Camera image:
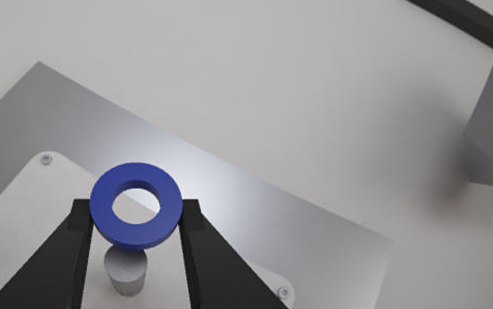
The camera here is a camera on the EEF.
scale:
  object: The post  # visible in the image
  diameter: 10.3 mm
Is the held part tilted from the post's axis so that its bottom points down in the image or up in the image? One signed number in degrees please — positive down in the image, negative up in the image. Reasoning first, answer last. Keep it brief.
Bottom at [136, 209]
10 mm back along its center line: [136, 191]
If it were straight, that would be at [136, 195]
The difference has a component of 4.2 px up in the image
At about 4.31 px/mm, that's 4.2 / 4.31 = 1.0 mm
Its back end leans asin(1.0 / 10) = 6° that way, so its bottom points down in the image
Answer: 6

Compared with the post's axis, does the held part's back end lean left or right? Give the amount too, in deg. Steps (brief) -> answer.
Bottom at [136, 209]
10 mm back along its center line: [136, 191]
If it were straight, that would be at [136, 195]
The difference has a component of 0.1 px left
At about 4.71 px/mm, that's 0.1 / 4.71 = 0.0 mm
Its back end leans asin(0.0 / 10) = 0° that way
Answer: 0 deg

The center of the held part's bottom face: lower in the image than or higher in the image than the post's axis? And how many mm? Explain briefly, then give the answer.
Bottom at [136, 209], post at [125, 261]
Gap along the axis ≈ 5.2 mm
Pushed straight on, it lands at [136, 215]
Its miss has a component of 45.9 px up in the image
Scale that way ≈ 3.88 px/mm
Offset = 45.9 / 3.88 = 11.8 mm
Answer: Higher, 11.8 mm
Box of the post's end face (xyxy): [103, 241, 147, 282]
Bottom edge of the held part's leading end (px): [136, 250]
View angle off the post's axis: 10 deg
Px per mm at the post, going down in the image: 4.0
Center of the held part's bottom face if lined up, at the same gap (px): [125, 257]
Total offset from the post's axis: 12.1 mm
